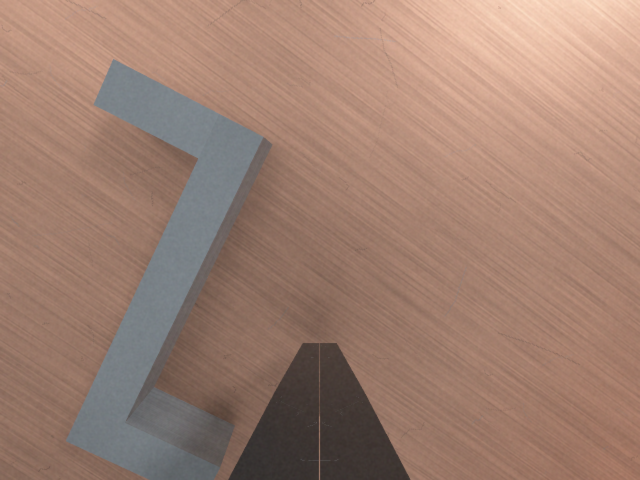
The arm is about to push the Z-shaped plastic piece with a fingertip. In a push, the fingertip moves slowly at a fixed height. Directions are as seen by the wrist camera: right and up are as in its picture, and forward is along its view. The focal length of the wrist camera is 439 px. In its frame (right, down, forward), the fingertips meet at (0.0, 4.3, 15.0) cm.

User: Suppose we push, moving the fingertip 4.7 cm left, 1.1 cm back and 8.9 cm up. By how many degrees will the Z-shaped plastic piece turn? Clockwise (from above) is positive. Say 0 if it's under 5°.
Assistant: -23

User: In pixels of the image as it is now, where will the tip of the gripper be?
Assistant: (172, 96)

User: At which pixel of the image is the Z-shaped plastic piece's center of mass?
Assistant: (173, 286)
